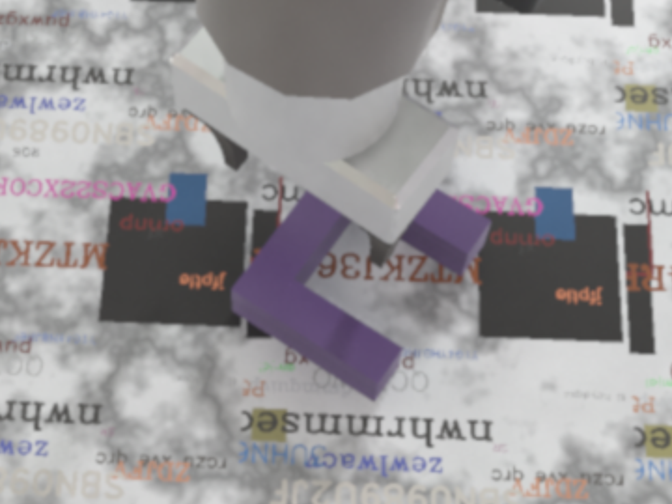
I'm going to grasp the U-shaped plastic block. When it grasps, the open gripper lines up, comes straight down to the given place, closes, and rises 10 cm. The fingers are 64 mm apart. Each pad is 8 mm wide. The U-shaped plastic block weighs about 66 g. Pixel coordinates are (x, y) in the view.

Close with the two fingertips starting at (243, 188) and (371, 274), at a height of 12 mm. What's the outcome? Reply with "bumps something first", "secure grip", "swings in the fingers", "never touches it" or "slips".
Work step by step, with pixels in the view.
Way in: clear.
The fingers overlap it by 11 mm from their tips.
Width at the pads: 17 mm
Once gripped, the pads press on it head-on.
Weight: about 66 g
Center of mass: (347, 258), 19 mm horizontally from the middle of where it's gripped
The pads can hold that.
Answer: secure grip
